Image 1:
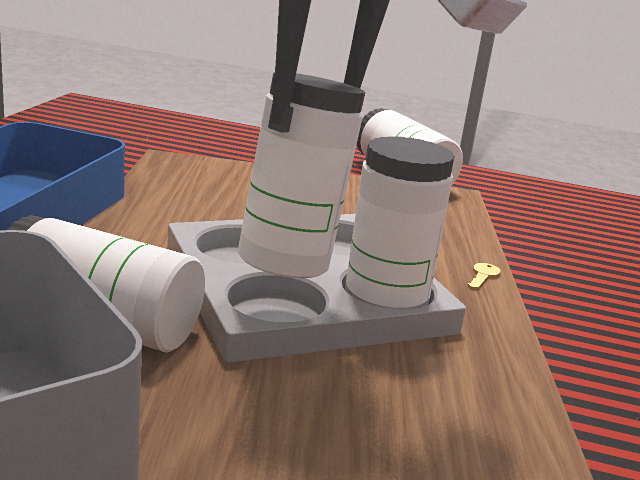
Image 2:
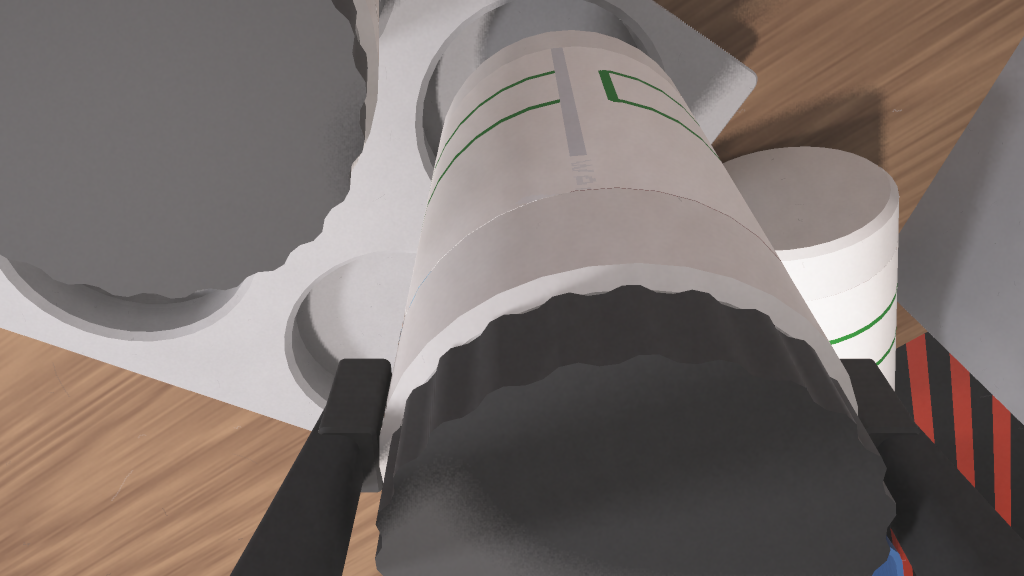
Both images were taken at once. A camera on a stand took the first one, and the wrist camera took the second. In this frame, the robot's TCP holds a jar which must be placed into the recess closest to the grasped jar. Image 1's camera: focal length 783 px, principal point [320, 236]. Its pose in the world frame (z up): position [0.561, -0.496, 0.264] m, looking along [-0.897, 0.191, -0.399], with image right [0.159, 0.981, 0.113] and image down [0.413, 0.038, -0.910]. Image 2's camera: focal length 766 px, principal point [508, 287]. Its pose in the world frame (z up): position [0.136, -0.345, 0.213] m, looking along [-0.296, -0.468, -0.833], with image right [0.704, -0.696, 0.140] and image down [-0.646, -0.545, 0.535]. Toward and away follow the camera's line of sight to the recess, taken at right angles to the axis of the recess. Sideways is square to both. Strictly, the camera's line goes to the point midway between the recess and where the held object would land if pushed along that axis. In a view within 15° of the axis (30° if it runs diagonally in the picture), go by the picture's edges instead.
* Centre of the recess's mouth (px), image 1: [277, 295]
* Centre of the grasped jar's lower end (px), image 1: [283, 261]
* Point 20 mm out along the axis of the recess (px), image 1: [280, 268]
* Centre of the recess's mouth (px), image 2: [544, 124]
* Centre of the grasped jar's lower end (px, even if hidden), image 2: [564, 155]
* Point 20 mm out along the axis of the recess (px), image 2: [559, 153]
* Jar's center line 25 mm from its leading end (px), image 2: [572, 201]
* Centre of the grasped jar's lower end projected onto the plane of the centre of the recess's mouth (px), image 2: [545, 117]
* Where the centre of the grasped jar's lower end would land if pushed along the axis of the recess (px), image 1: [279, 296]
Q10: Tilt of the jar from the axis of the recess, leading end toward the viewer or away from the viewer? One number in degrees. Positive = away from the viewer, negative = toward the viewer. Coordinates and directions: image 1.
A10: -6
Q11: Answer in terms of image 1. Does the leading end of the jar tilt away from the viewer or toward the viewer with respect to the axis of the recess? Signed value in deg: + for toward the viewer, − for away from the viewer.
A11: 6
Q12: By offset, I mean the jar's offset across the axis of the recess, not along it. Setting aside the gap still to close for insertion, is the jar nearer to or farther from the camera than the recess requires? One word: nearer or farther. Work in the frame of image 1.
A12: nearer
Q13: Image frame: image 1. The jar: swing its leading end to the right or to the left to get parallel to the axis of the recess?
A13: Right
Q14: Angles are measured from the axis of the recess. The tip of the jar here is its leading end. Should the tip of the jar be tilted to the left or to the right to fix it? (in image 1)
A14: The tip should be tilted to the right.
